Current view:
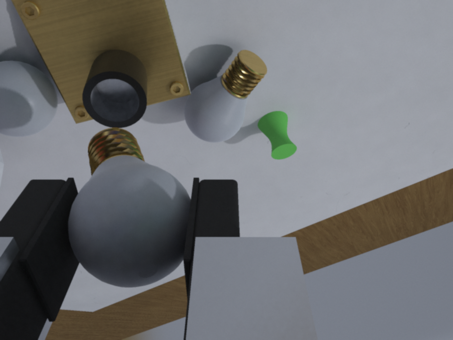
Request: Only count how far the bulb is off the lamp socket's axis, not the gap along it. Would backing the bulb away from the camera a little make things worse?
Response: Yes
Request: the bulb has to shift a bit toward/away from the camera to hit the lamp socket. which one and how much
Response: toward, 4.1 mm
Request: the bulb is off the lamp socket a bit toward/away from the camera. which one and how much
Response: away, 4.1 mm
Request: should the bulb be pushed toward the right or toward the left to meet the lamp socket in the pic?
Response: toward the left
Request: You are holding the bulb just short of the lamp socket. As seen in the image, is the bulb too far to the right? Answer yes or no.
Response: Yes
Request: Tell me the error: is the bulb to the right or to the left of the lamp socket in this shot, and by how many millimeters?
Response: To the right, 1.8 millimeters
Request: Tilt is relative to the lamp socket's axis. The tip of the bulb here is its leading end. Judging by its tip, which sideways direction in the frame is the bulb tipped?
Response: Left
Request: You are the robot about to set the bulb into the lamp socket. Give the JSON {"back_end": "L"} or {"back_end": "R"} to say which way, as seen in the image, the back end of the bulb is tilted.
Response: {"back_end": "R"}
